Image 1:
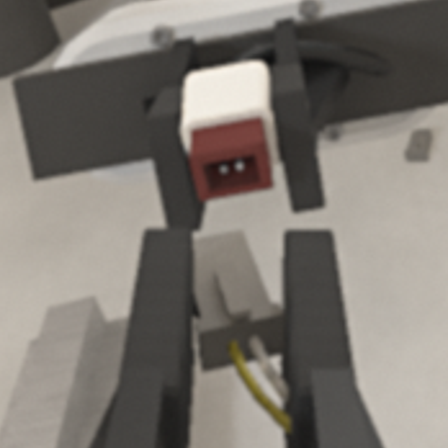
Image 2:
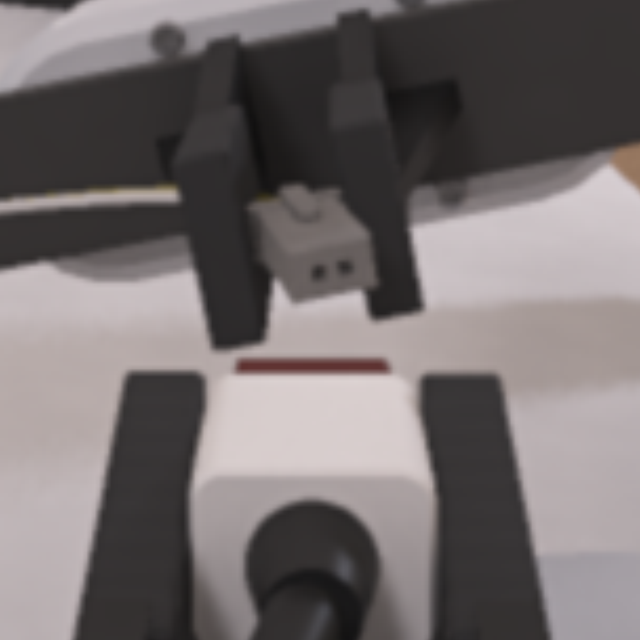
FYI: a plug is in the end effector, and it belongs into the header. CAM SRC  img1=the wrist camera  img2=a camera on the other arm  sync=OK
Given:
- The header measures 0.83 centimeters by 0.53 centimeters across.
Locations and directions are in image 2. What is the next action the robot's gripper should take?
Tilt the plug's rear end 12 deg to the right, pivoting on its tip. Turn it 8 deg anticlockwise, as seen from its rear end. Shift the plug 1.9 mm to the left and 4.4 mm away from the viewer. Then slide it straight in.

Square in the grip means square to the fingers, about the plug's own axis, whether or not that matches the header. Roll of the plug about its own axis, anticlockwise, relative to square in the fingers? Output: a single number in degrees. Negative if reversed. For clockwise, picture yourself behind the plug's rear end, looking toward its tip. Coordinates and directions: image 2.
4
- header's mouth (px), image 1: (231, 173)
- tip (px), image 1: (212, 250)
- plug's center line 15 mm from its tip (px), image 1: (239, 331)
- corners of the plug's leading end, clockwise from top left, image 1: (180, 239), (242, 227), (244, 260), (183, 273)
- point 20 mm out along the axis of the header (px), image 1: (233, 262)
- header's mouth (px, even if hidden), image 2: (312, 412)
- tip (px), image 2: (332, 270)
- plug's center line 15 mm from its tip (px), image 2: (298, 227)
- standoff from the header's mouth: 22.6 mm
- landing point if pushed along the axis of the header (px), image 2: (336, 355)
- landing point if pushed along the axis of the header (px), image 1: (214, 151)
